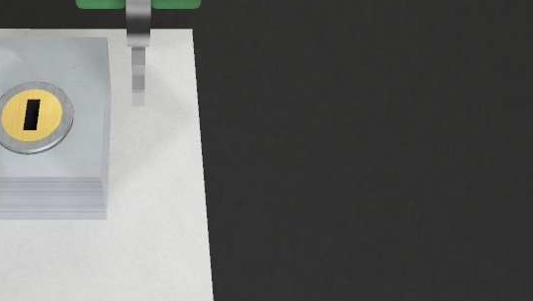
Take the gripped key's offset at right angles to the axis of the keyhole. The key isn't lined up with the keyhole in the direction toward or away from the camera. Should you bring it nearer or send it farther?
Farther

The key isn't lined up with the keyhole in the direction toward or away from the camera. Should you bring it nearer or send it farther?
Farther

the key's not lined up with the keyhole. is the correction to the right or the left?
to the left
